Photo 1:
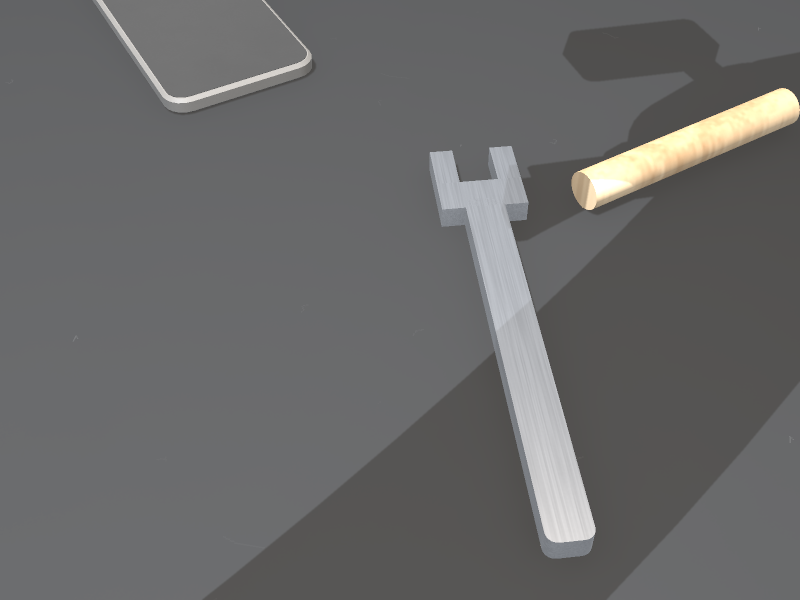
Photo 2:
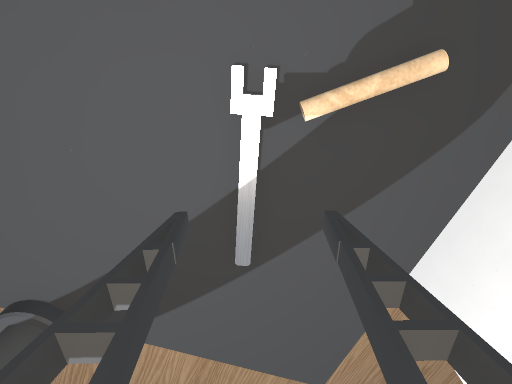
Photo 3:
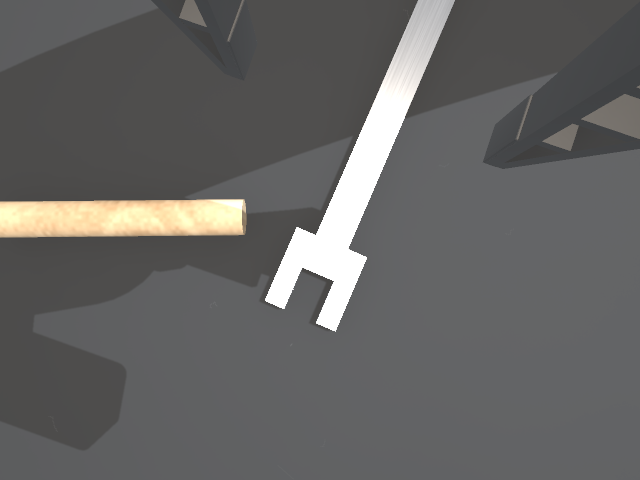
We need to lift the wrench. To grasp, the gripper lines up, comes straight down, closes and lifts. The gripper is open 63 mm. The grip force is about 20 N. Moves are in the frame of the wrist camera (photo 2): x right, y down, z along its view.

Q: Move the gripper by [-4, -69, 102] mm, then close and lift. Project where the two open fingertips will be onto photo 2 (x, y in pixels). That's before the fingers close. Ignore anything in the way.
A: [212, 124] and [288, 124]

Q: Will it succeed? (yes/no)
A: yes

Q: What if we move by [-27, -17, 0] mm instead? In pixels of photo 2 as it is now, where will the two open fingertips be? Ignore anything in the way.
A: [131, 185] and [266, 183]

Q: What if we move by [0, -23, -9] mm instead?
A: [183, 170] and [328, 169]

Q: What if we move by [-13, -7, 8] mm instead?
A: [166, 206] and [293, 205]

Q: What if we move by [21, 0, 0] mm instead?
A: [233, 221] and [368, 220]

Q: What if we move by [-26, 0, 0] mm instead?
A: [132, 221] and [267, 220]

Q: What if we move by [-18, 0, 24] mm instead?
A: [165, 216] and [279, 215]

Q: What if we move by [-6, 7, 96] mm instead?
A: [208, 217] and [287, 216]
